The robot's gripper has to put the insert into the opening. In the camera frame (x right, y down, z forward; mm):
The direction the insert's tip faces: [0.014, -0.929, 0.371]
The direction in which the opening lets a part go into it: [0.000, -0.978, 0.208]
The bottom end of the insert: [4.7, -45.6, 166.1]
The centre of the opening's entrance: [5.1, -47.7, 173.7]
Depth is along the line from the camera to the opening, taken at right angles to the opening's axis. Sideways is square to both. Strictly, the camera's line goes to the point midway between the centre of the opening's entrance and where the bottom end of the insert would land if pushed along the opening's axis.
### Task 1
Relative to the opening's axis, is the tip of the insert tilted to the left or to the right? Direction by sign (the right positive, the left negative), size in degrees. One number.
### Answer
0.5
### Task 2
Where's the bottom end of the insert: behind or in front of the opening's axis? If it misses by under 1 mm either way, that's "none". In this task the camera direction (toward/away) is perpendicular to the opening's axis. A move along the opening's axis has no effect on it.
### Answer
In front
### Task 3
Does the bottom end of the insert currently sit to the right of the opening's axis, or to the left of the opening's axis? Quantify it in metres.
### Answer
Left, 0.0002 m
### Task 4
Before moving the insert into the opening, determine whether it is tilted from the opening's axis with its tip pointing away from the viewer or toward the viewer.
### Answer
Away
